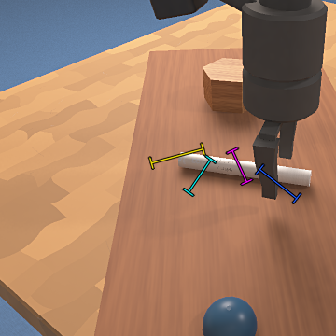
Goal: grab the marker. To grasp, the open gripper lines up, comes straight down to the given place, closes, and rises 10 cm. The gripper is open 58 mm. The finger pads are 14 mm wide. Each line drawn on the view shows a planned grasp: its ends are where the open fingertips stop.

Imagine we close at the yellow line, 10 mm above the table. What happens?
It slips out as the fingers close.
